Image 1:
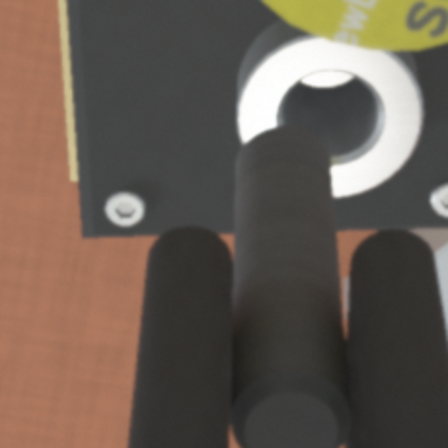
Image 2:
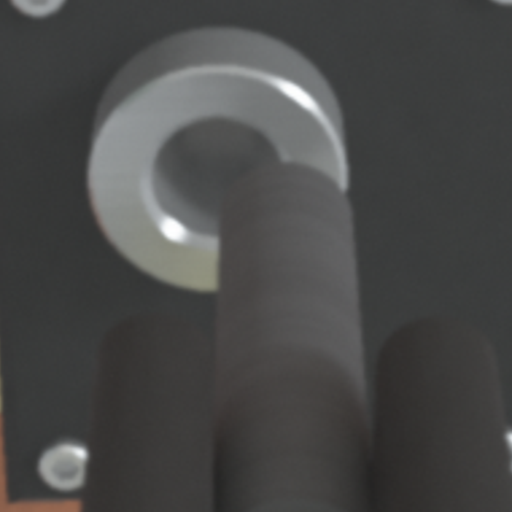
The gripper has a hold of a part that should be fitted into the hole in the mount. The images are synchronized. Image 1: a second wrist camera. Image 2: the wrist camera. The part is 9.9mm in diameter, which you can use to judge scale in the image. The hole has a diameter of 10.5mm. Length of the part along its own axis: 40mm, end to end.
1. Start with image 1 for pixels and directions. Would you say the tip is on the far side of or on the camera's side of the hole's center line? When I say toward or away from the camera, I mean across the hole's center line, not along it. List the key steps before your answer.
Image 1: tip at (283, 161), hole at (330, 118)
Image 2: tip at (284, 212), hole at (217, 183)
Let g be the gap along the axis, d the offset away from image 1's camera, and s the offset to the right in image 1
s ≈ -5.2 mm
In image 1 it looks 3.9 mm out along the axis: 0.51 g + 0.86 d + 0.02 s = 3.9
In image 2 it looks 2.0 mm out along the axis: 0.51 g - 0.85 d + 0.07 s = 2.0
Solving: g = 6.2 mm, d = 1.0 mm
So: Far side
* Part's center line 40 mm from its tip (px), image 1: (290, 429)
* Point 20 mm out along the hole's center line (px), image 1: (339, 226)
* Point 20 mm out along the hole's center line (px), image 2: (214, 335)
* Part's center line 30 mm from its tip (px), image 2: (292, 470)
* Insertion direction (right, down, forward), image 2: [-0.02, -0.32, 0.95]
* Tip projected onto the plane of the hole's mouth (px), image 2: (283, 168)
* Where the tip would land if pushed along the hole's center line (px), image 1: (282, 129)
